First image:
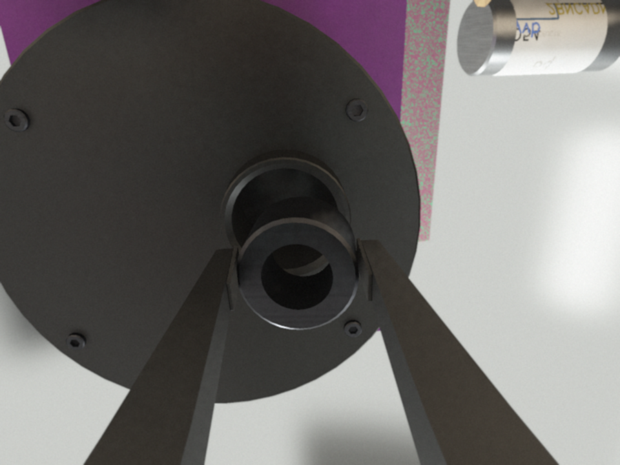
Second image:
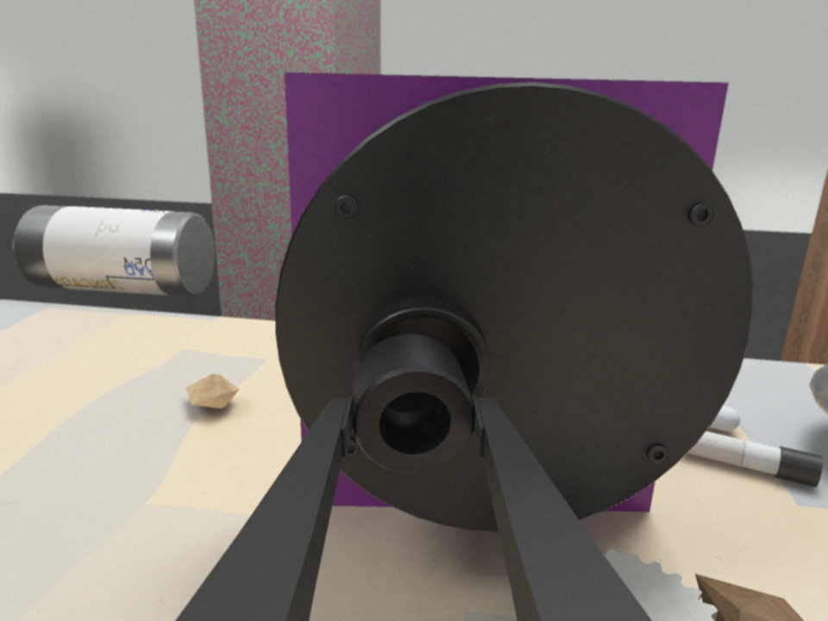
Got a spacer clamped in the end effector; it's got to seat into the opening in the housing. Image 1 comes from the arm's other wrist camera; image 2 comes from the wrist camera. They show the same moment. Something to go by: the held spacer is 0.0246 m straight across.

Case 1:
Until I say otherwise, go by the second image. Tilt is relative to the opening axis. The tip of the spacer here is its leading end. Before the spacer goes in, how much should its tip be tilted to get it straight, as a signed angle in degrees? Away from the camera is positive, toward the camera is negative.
+3°
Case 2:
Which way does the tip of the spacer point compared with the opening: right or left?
Left
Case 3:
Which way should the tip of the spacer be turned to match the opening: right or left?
Right
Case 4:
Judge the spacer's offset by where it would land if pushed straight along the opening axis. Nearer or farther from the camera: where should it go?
farther
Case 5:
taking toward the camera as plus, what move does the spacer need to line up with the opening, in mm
-2.3 mm
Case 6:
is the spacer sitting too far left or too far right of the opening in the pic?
too far left
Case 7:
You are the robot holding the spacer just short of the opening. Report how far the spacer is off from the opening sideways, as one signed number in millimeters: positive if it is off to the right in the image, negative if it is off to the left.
-3.7 mm
